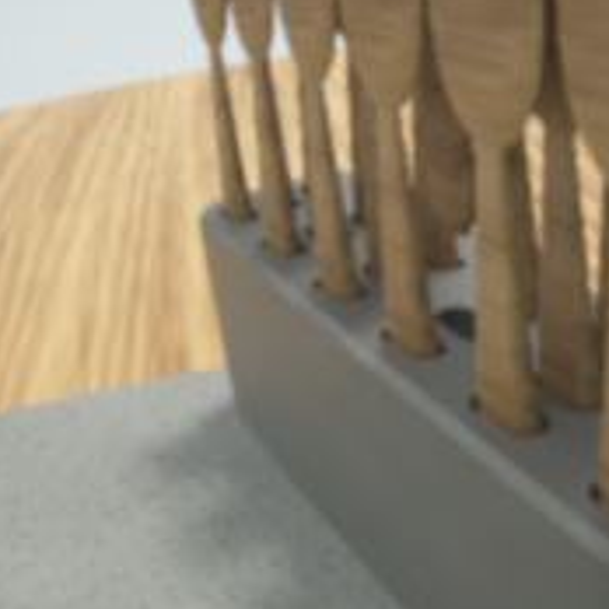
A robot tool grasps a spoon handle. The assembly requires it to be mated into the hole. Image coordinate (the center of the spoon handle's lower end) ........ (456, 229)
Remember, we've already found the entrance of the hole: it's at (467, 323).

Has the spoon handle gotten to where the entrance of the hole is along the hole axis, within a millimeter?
no
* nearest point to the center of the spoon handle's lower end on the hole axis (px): (459, 231)
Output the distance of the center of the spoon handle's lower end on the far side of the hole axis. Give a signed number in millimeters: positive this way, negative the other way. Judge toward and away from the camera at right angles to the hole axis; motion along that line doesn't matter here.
+1.2
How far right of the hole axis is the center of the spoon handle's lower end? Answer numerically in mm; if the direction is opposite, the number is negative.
-0.6
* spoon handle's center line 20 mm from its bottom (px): (447, 119)
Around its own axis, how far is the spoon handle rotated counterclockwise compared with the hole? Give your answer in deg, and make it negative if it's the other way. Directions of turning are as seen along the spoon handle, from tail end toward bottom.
-4
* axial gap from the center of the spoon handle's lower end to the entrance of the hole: 17.9 mm
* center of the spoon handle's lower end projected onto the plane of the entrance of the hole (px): (463, 321)
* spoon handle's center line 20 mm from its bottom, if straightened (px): (447, 119)
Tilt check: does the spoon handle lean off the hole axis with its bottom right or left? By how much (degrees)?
0°
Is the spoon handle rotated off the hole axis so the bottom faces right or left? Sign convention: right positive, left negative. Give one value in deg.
0
